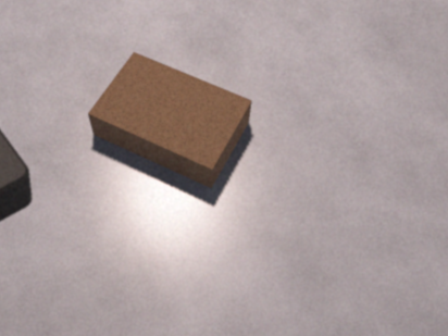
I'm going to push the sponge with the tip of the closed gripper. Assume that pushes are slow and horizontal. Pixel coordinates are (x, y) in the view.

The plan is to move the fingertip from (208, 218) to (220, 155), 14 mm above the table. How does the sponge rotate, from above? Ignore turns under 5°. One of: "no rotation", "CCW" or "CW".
CCW
